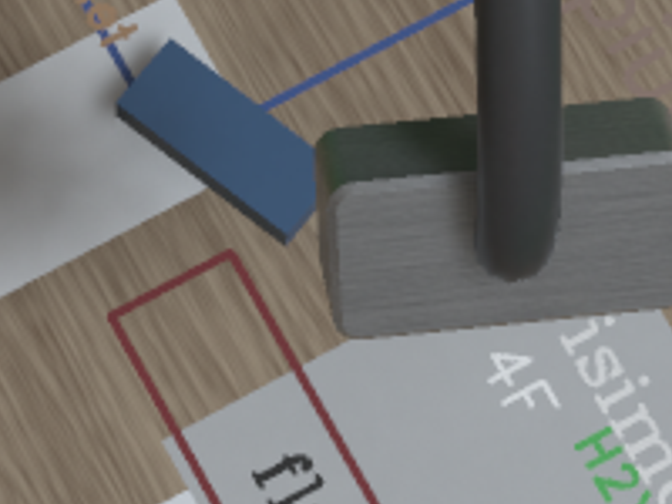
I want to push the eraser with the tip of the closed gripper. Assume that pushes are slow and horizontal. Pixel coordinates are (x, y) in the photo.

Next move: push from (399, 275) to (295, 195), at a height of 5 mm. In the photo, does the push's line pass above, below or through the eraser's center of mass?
Through it

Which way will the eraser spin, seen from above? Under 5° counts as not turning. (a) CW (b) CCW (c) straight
c
